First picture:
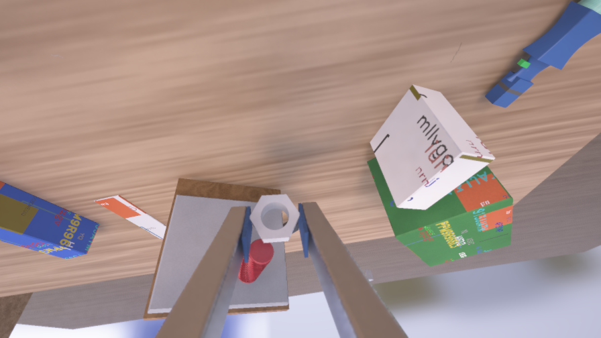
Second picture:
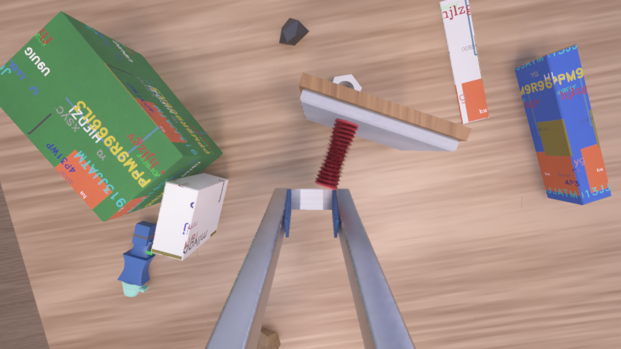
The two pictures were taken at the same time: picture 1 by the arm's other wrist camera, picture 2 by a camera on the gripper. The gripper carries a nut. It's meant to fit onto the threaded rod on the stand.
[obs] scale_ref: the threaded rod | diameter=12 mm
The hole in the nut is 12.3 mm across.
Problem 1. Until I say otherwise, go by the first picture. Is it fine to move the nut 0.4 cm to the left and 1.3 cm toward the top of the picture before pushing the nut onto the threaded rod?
No. That move goes the wrong way. Tilt the nut's rear end 15° to the right and 16° toward the top of the picture, pivoting on its leading end. Move the nut 0.4 cm to the left and 1.3 cm toward the bottom of the picture. Then guide it straight on.
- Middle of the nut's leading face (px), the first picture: (275, 221)
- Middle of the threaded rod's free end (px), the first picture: (261, 250)
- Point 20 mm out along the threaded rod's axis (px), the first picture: (274, 231)
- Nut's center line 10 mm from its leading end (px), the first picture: (275, 215)
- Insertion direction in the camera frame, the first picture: [-0.35, 0.62, 0.70]
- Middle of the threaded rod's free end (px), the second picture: (325, 185)
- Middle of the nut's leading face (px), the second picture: (311, 190)
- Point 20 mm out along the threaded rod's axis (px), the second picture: (312, 224)
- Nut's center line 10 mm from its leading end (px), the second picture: (311, 209)
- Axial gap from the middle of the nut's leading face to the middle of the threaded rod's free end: 0.6 cm
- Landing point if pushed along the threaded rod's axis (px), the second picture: (315, 179)
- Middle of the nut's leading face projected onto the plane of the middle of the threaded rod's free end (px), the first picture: (271, 226)
